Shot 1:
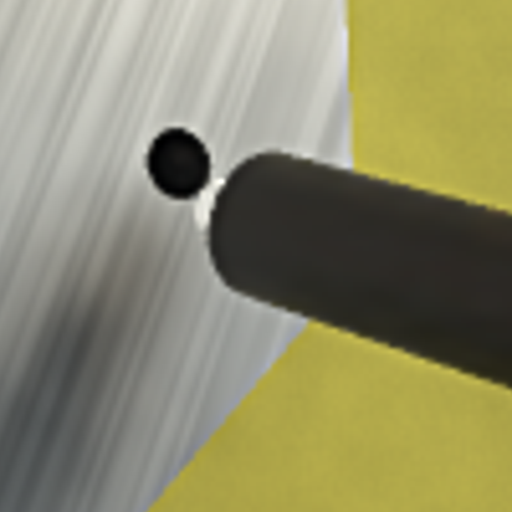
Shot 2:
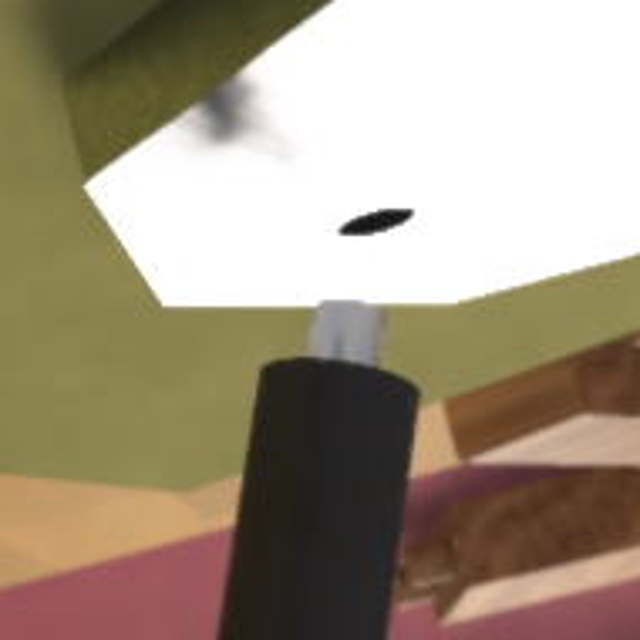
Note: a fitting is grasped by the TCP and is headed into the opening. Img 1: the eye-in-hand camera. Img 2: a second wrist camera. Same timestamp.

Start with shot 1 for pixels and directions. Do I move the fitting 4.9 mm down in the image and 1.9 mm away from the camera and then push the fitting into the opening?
No. That move goes the wrong way. Swing the fitting's rear end 22° up in the image and 5° towards the camera, pivoting on its tip. Move the fitting 4.9 mm up in the image and 1.9 mm away from the camera. Then slide it straight in.
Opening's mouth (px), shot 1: (179, 164)
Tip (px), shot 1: (219, 210)
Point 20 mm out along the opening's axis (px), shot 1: (293, 123)
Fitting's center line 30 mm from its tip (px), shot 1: (473, 288)
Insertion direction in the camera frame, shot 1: [-0.43, 0.27, 0.86]
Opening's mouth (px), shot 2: (376, 222)
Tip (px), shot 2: (351, 309)
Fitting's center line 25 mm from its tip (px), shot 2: (303, 628)
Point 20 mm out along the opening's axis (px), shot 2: (440, 461)
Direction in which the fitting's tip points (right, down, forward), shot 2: [0.13, -0.94, 0.32]
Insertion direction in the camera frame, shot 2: [-0.25, -0.93, 0.26]
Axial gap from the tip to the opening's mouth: 7.4 mm
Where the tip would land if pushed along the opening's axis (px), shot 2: (328, 220)
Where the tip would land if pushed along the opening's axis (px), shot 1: (178, 222)
